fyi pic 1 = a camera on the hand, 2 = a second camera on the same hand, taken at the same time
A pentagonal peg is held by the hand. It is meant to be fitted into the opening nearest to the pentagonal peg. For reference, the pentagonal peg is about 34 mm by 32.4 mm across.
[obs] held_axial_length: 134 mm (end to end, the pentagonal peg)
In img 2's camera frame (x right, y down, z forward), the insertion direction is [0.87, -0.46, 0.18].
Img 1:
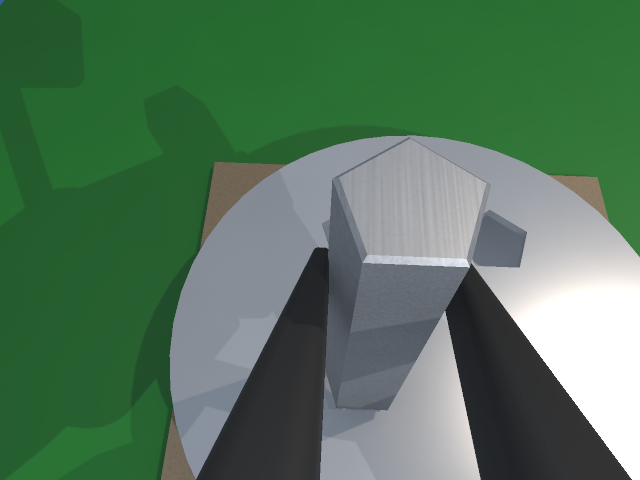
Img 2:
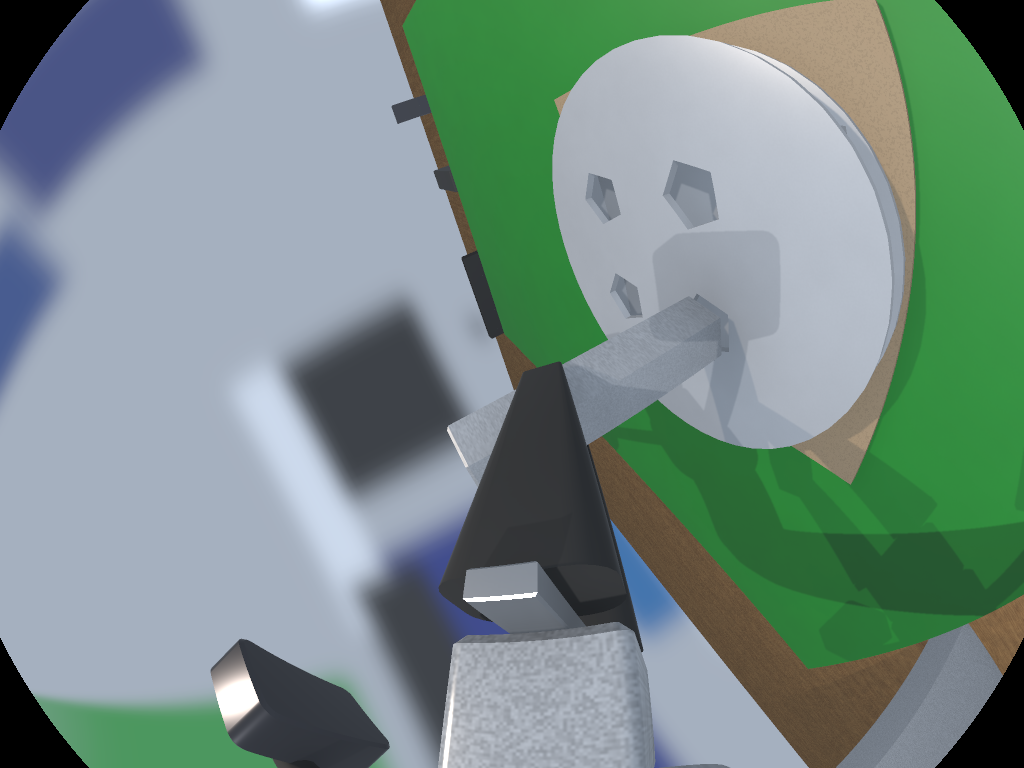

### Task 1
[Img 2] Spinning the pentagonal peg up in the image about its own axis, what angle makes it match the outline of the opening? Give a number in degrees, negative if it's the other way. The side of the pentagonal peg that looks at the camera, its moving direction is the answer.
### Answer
0
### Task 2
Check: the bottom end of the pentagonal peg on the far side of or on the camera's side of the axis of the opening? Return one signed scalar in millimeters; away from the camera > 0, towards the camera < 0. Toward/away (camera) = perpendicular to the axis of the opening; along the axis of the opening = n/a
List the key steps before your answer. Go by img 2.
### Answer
Img 2: tip at (700, 327), opening at (707, 325)
Img 1: tip at (361, 374), opening at (354, 375)
Let g be the gap along the axis, d the offset away from img 2's camera, and s the offset downward in img 2
s ≈ -1.0 mm
In img 2 it looks 3.4 mm out along the axis: 0.74 g + 0.67 d = 3.4
In img 1 it looks 2.8 mm across the axis (right is positive): -0.8 d - 0.6 s = 2.8
Solving: g = 7.1 mm, d = -2.7 mm
=> -2.7
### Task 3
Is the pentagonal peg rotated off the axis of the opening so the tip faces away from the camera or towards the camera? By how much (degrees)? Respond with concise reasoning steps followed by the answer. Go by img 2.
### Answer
If it were straight, the pentagonal peg would be seen about 49° from end-on
It's seen about 49° from end-on
Its back end leans 49 - 49 = 0°
=> 0°
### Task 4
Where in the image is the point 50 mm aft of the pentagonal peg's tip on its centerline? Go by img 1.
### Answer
(373, 335)
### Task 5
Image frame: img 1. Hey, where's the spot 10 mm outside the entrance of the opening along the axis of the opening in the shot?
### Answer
(356, 369)
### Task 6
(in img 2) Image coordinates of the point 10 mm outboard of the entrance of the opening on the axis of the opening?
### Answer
(695, 333)
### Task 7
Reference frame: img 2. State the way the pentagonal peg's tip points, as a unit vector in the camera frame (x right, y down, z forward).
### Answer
[0.87, -0.46, 0.18]
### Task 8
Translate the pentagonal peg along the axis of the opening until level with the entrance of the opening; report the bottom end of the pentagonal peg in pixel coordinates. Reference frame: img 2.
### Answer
(709, 322)
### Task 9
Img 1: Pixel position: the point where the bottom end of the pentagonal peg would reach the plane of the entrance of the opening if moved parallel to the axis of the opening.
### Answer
(360, 379)
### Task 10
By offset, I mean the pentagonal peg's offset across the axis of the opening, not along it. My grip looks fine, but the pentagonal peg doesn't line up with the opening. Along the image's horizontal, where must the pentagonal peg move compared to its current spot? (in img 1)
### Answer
To the left of it.
